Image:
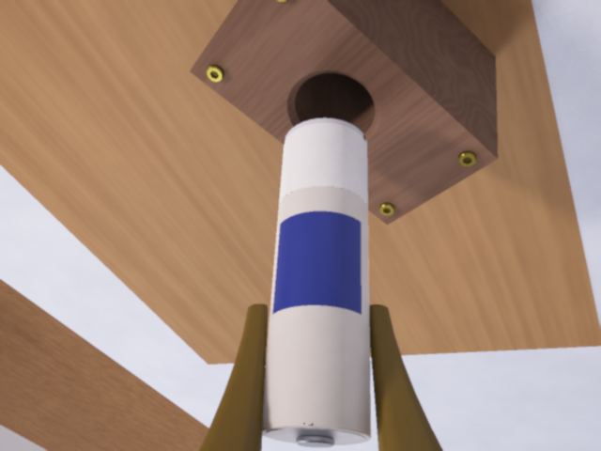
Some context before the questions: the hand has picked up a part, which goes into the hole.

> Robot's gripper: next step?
Swing the part's rear end 12.3° left and 10.4° closer to the camera, pivoting on its leading end. Shift the part 0.7 mm left and 1.0 mm closer to the camera. Then guide it straight in.
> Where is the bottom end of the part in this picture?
(325, 144)
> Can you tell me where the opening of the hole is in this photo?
(333, 112)
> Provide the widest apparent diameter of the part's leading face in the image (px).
83 px
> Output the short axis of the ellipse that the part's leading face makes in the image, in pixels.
52 px
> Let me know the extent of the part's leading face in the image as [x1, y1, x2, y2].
[284, 116, 366, 169]
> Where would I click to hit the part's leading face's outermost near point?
(336, 117)
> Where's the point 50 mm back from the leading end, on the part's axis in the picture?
(318, 335)
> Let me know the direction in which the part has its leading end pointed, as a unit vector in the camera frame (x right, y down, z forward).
[0.05, -0.87, 0.50]
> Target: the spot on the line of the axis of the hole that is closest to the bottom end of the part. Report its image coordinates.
(324, 141)
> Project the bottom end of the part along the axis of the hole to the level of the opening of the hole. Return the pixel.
(334, 116)
